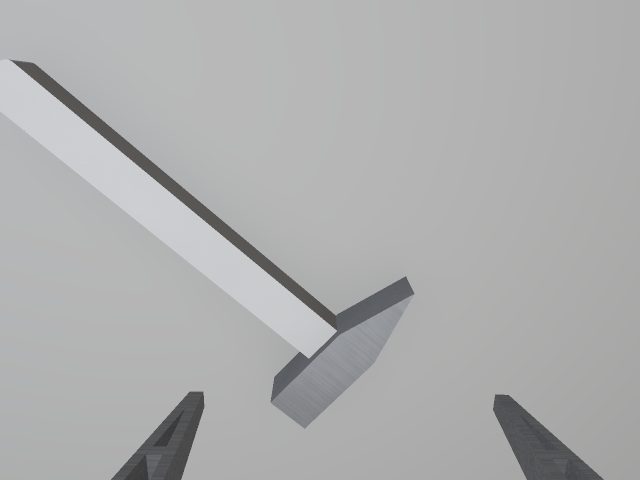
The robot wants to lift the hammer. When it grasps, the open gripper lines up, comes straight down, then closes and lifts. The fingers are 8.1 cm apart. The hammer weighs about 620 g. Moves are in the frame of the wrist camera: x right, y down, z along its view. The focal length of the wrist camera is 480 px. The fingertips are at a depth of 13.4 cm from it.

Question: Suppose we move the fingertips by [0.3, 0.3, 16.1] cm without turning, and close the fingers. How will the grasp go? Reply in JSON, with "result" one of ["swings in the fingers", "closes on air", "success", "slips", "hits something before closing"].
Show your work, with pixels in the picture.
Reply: Open fingertips: [271, 317] and [403, 319]
Their height above the table: 1.5 cm
Way in: a finger hits the hammer at [266, 318].
Answer: {"result": "hits something before closing"}

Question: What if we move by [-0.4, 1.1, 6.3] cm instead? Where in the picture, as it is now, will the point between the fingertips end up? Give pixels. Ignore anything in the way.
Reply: [331, 377]

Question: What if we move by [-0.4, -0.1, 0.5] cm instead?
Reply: [335, 389]

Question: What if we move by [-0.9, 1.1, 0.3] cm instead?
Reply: [318, 437]

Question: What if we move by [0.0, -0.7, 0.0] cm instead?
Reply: [349, 375]
